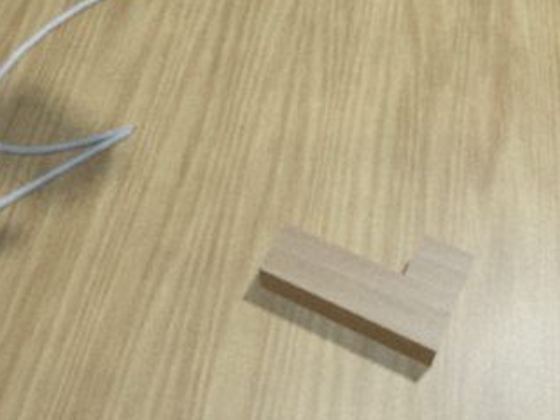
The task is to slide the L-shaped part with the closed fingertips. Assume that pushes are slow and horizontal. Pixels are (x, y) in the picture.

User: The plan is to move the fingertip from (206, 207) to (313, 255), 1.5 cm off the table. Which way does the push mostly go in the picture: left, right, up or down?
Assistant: right

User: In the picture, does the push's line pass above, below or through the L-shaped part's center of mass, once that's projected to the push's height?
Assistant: Through it

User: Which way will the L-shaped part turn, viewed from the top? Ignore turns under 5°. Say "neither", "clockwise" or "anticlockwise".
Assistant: neither
